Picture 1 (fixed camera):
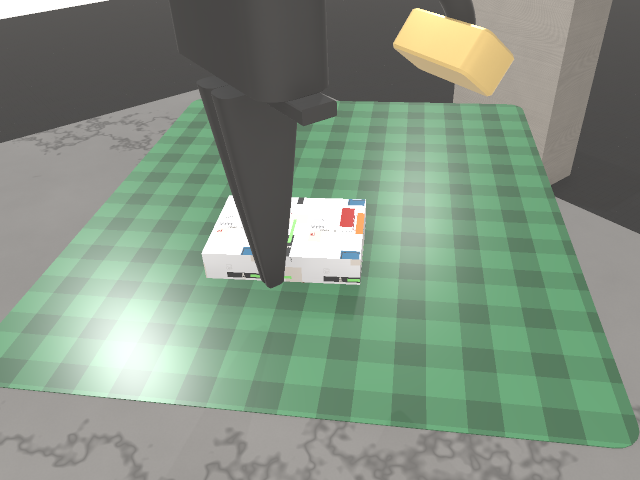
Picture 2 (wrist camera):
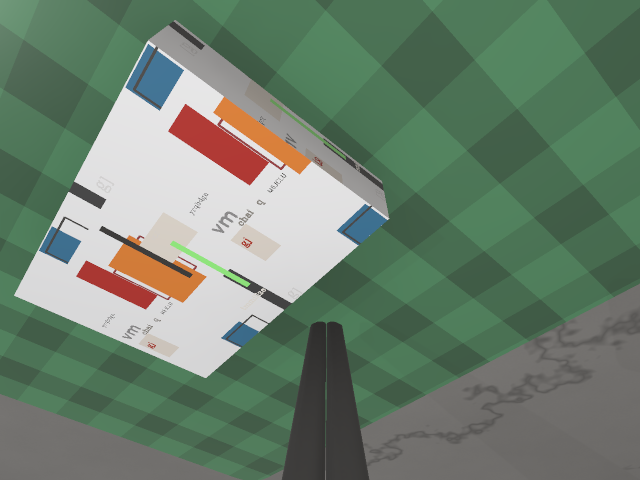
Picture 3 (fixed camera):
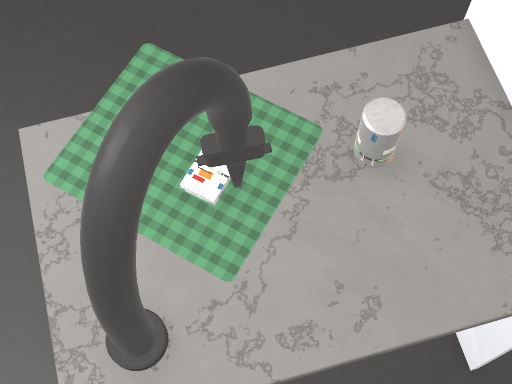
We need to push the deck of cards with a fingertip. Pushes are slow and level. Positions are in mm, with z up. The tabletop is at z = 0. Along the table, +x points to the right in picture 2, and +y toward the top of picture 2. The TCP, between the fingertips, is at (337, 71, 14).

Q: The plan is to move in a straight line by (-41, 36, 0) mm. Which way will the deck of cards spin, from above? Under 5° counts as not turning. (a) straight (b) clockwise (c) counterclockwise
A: a

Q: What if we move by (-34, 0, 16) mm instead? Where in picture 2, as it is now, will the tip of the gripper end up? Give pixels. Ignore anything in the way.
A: (208, 369)
